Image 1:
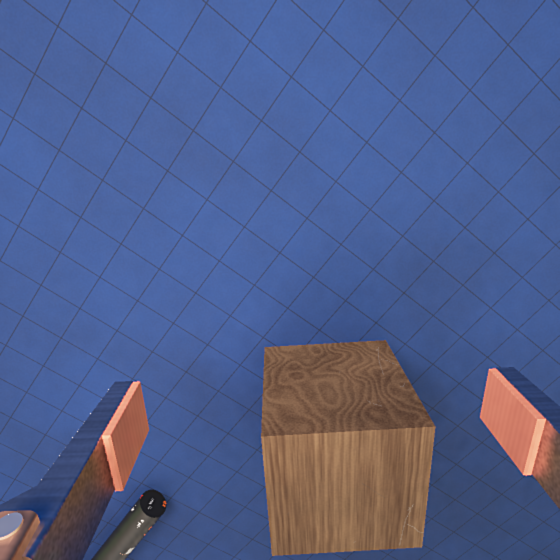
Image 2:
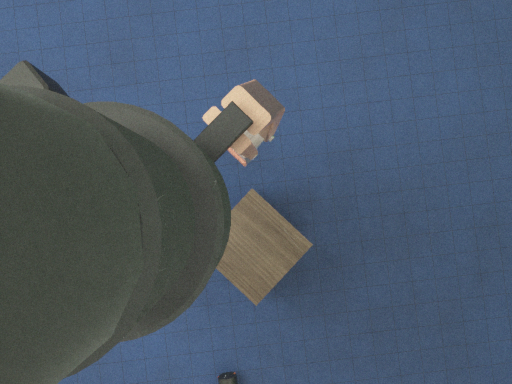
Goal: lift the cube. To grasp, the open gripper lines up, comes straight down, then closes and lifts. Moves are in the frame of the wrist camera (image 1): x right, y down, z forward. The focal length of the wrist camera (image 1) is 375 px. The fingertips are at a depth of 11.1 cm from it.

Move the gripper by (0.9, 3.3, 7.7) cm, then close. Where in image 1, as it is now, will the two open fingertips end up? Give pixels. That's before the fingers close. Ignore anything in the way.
(219, 420) and (419, 413)

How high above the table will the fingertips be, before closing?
1.2 cm

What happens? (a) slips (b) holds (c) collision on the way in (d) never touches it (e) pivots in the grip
b
